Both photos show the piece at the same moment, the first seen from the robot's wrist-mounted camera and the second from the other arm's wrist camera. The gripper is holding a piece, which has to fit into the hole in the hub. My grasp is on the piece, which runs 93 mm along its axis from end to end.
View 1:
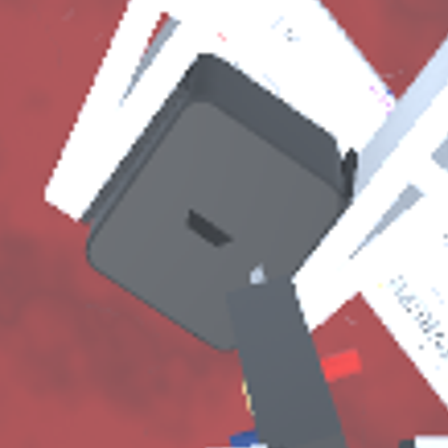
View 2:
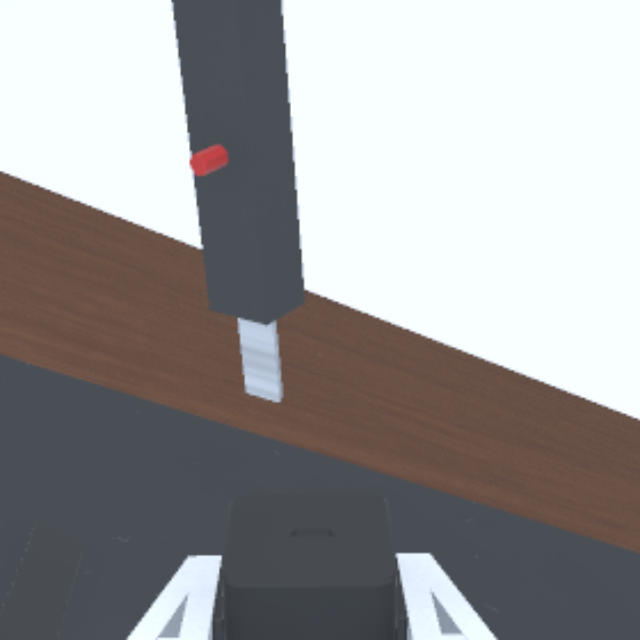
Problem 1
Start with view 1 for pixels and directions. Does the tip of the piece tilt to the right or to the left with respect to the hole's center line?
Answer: Left
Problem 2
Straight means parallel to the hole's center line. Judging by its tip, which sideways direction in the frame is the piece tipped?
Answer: Left
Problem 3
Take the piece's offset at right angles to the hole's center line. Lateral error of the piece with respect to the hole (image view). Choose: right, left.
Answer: Right
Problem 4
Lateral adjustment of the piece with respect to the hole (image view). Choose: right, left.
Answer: Left
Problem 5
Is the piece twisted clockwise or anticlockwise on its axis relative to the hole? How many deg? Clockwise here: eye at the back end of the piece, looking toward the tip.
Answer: 38° clockwise
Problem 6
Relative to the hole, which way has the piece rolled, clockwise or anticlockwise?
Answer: Clockwise
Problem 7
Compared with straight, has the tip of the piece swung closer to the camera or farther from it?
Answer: farther
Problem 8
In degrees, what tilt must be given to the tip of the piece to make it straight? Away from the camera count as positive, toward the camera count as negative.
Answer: -2°
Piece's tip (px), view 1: (261, 289)
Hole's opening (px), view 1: (207, 230)
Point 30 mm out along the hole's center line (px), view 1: (196, 316)
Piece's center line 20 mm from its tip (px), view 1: (277, 349)
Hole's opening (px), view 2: (312, 532)
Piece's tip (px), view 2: (266, 395)
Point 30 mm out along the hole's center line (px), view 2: (309, 308)
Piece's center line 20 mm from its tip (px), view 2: (250, 233)
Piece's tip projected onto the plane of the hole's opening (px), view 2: (270, 545)
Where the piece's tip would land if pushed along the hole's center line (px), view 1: (263, 232)
